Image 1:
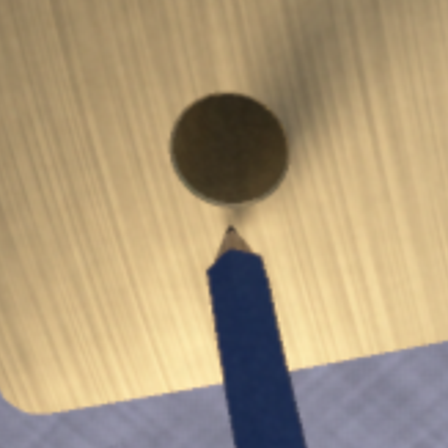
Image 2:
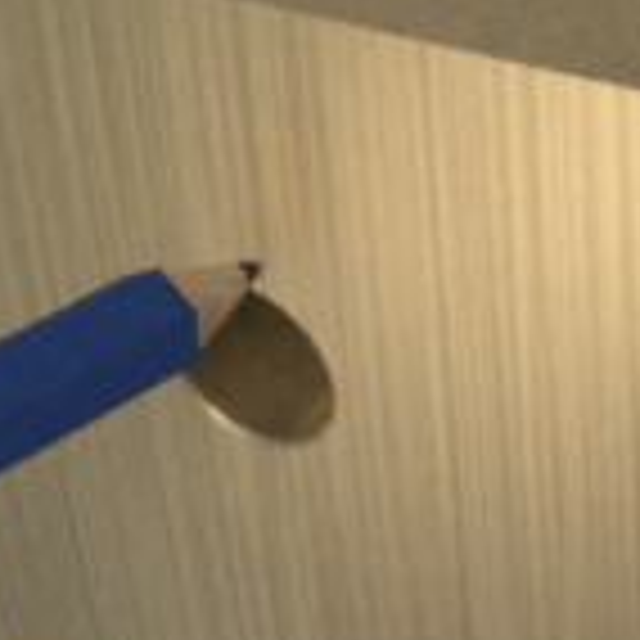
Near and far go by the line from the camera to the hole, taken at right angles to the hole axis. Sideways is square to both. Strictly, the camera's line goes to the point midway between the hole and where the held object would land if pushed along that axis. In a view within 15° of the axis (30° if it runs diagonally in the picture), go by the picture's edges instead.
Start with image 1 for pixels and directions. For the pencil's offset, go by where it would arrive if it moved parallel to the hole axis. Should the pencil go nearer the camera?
Yes

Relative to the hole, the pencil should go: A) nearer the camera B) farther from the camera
A

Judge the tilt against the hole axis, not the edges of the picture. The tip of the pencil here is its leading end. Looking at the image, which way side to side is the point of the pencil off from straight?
Left

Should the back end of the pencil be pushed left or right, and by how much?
Left, 11°

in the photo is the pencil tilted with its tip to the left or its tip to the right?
left

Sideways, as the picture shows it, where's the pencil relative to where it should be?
Too far right

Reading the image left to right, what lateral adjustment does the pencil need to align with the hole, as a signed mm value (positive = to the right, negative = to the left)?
-2.2 mm

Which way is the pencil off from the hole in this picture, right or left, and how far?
Right, 2.2 mm

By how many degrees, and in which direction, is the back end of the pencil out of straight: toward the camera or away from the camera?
3°, away from the camera

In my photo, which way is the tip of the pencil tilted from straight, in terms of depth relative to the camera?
Toward the camera

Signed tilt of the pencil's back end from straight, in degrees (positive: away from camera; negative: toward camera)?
+3°
